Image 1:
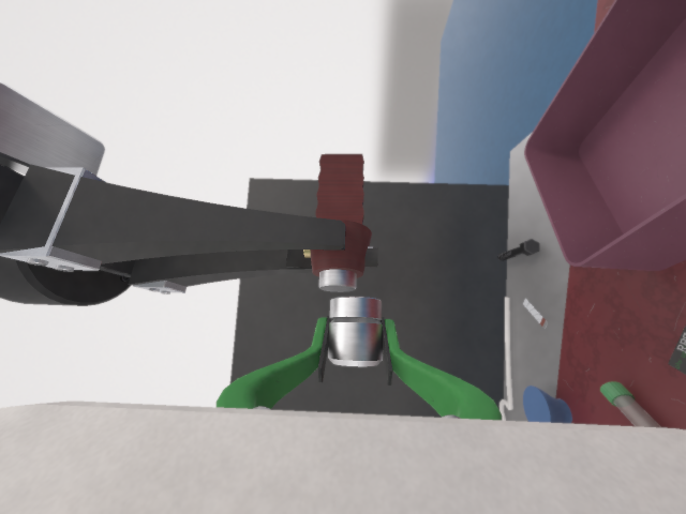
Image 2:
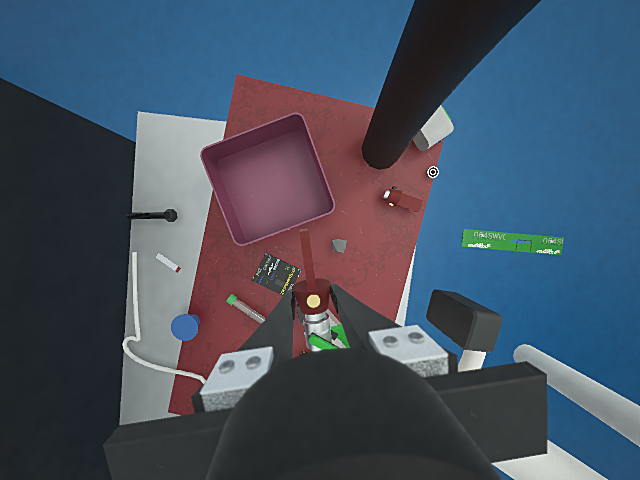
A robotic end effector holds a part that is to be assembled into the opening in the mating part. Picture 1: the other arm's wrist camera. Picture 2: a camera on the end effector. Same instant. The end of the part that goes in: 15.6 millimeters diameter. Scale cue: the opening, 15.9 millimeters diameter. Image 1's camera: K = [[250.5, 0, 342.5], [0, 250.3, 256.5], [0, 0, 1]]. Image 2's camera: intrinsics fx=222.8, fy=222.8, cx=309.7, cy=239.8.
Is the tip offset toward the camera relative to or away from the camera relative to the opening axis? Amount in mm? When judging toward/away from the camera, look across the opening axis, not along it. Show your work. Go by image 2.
Image 2: tip at (315, 316), opening at (315, 317)
Image 1: tip at (337, 289), opening at (355, 300)
Let g be the gap along the axis, d the offset away from image 2's camera, and s the offset to the right in image 2
s ≈ 0.0 mm
In image 2 it looks 0.7 mm out along the axis: 0.9 g + 0.45 d = 0.7
In image 1 it looks -7.7 mm across the axis (right is positive): 1.0 d - 0.01 s = -7.7
Solving: g = 4.6 mm, d = -7.7 mm
Final answer: 7.7 mm toward
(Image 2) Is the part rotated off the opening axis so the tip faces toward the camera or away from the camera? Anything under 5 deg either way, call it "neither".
neither
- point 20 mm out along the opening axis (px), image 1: (356, 253)
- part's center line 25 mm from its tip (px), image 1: (339, 233)
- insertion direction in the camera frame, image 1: [-0.03, 0.95, -0.31]
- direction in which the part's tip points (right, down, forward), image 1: [-0.03, 0.95, -0.31]
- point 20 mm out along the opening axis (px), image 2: (312, 292)
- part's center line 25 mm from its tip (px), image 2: (311, 284)
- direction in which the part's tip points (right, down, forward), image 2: [0.13, 0.98, 0.13]
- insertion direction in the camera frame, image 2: [0.13, 0.98, 0.13]
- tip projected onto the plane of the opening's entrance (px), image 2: (316, 321)
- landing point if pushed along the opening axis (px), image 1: (337, 300)
